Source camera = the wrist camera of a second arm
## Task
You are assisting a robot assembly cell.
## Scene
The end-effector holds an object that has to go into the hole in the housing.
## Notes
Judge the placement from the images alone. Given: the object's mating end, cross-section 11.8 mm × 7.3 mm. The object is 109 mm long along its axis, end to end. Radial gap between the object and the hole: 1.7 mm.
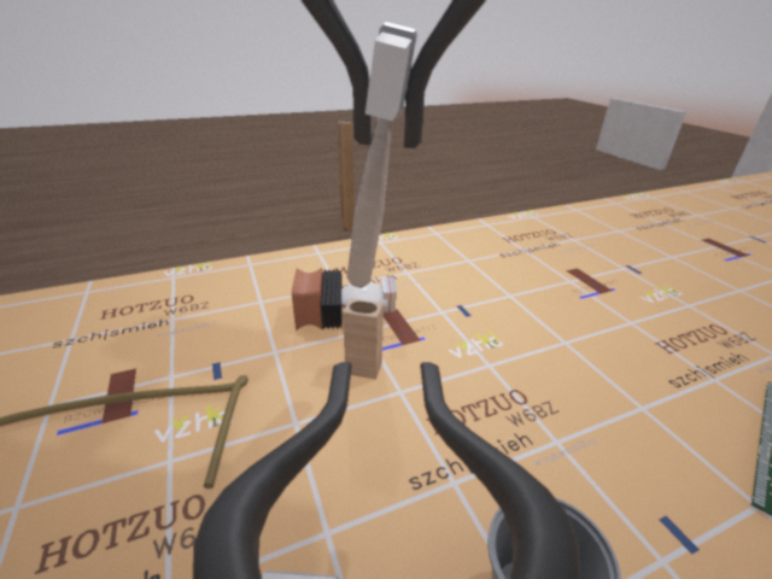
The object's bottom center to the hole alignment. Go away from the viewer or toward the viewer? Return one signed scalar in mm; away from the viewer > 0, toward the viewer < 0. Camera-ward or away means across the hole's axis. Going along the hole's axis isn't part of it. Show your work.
Bottom at (357, 284), hole at (363, 307)
Gap along the axis ≈ 22.2 mm
Pushed straight in, it lands at (358, 321)
Its miss has a component of 14.0 px toward the viewer
Scale that way ≈ 1.14 px/mm
Offset = 14.0 / 1.14 = 12.3 mm
Final answer: 12.3
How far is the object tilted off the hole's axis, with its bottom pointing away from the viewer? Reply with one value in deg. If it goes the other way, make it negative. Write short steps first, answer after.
If it were straight, the object would be seen about 58° from end-on
It's seen about 45° from end-on
Its upper end leans 58 - 45 = 13° toward the viewer, so its bottom points away from the viewer
Final answer: 13
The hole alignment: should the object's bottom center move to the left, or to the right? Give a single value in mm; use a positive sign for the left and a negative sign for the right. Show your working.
Bottom at (357, 284), hole at (363, 307)
Gap along the axis ≈ 22.2 mm
Pushed straight in, it lands at (358, 321)
Its miss has a component of 5.0 px to the left
Scale that way ≈ 1.93 px/mm
Offset = 5.0 / 1.93 = 2.6 mm
Final answer: -2.6
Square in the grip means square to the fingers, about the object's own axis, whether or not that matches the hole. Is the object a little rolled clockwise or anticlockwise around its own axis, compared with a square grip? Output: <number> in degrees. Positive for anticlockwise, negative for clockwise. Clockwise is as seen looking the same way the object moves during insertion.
-1
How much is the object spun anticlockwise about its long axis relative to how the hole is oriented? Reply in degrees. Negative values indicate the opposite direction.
2
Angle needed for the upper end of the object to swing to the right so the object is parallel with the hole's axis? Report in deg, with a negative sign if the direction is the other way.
-7
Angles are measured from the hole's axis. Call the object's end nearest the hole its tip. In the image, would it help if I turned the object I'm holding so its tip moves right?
Yes
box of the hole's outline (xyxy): [349, 301, 377, 313]
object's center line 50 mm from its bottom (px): (372, 195)
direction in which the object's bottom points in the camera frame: [-0.16, 0.69, 0.71]
